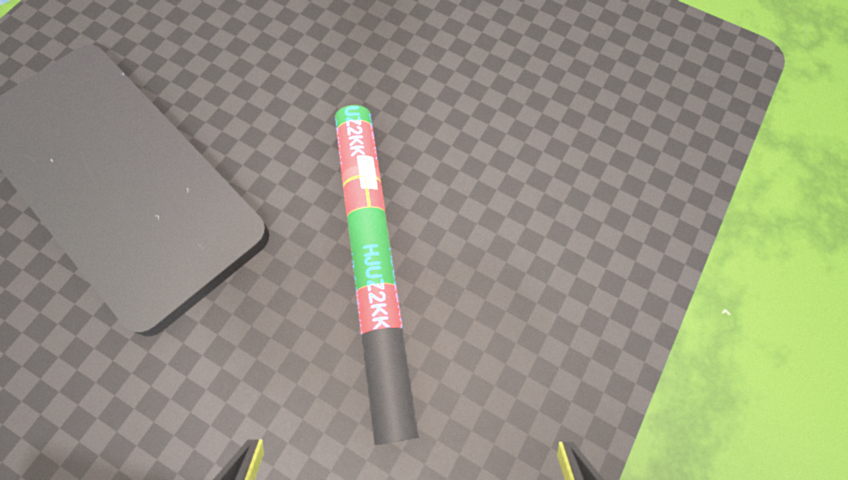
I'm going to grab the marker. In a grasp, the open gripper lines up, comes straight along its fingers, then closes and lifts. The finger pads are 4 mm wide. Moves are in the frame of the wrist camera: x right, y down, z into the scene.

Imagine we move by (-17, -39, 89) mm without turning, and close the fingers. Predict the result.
It's held firmly, and lifts cleanly.

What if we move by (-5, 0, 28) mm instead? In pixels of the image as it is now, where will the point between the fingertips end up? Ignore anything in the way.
(395, 409)

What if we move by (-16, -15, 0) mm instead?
(344, 382)
